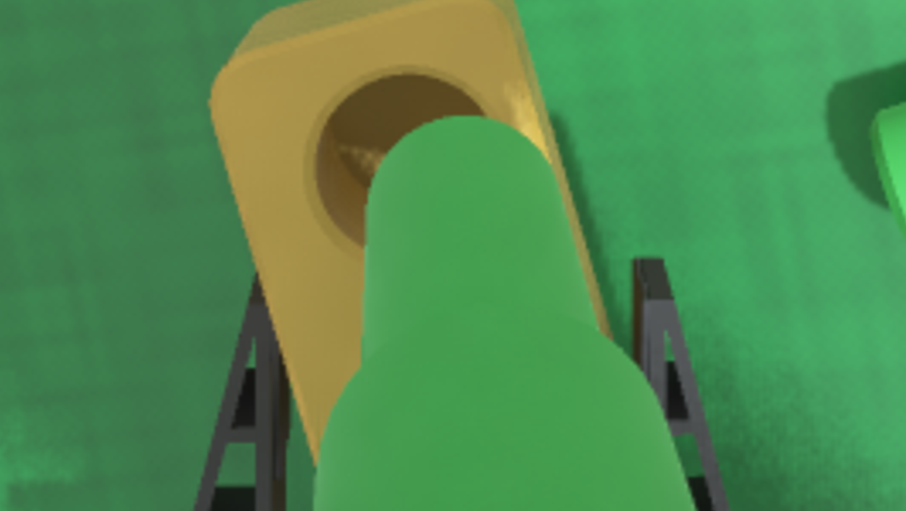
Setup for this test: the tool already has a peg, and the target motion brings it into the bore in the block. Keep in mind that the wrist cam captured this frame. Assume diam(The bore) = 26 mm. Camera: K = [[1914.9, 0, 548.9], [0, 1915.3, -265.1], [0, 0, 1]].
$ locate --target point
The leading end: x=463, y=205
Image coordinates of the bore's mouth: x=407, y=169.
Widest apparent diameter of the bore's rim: 188 px
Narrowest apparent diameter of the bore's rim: 185 px
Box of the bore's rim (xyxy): [314, 76, 501, 262]
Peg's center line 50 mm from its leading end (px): x=482, y=365
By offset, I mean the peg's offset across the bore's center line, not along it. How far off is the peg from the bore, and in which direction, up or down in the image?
0.9 mm up
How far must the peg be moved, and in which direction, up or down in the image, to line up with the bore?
0.9 mm down
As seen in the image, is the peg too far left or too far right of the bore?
Too far right
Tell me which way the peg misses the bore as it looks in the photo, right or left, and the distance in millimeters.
Right, 8.2 millimeters
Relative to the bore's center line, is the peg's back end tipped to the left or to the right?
Right
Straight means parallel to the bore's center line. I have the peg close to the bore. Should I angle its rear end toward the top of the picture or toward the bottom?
Top
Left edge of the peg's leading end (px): x=382, y=207
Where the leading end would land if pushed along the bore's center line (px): x=467, y=162
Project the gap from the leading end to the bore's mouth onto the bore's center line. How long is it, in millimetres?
Unclear when looking along the axis: roughly 17 to 45 mm. A side view would help.
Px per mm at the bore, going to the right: 7.3
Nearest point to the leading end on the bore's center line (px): x=398, y=213
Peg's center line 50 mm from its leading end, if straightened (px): x=452, y=342
